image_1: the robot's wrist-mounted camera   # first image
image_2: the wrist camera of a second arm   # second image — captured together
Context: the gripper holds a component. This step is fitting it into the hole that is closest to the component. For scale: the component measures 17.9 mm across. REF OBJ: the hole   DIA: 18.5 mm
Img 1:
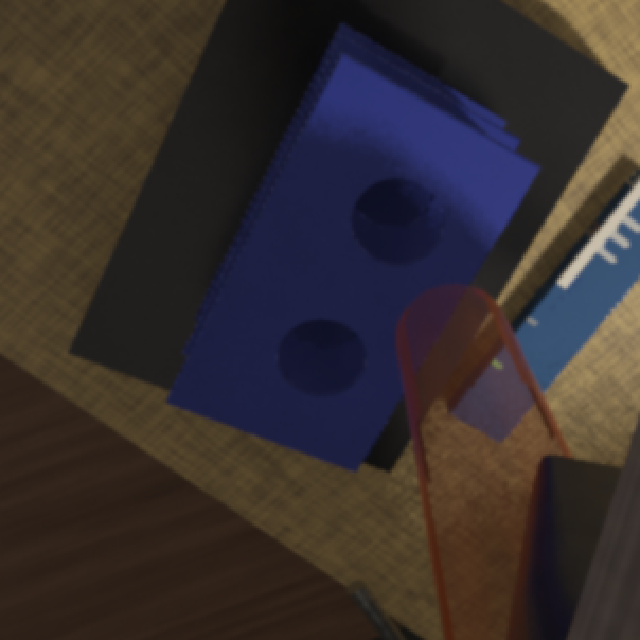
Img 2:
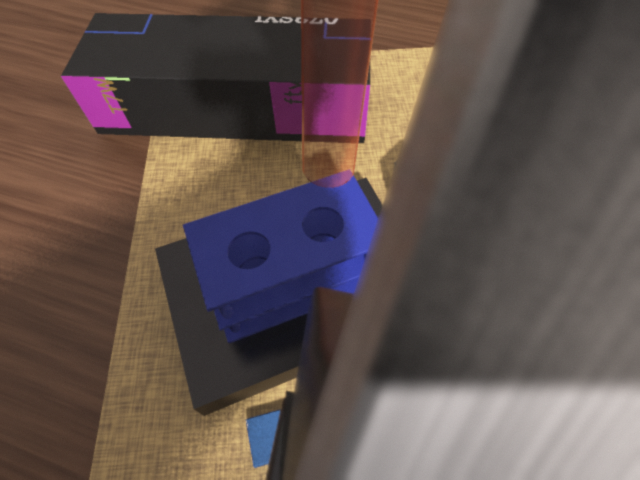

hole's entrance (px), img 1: (398, 223)
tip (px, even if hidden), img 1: (452, 335)
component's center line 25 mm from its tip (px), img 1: (474, 405)
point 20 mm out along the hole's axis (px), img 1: (404, 258)
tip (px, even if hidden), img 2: (328, 169)
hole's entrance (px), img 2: (322, 223)
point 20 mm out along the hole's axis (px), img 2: (322, 197)
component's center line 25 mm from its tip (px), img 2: (332, 111)
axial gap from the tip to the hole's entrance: 45.0 mm
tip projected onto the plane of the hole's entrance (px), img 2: (328, 236)
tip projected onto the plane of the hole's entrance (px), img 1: (427, 239)

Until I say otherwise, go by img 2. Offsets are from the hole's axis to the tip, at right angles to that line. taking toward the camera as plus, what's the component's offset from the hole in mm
+6.5 mm

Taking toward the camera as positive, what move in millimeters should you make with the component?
-6.5 mm

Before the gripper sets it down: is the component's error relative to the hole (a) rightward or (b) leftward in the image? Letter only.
a

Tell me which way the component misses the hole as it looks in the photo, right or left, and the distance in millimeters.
Right, 2.3 millimeters

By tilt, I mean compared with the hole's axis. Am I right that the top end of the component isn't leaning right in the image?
No

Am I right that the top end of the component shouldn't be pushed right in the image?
Yes

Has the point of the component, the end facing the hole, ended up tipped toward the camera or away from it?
Toward the camera

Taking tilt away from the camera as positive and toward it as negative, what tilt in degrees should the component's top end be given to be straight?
-2.5°
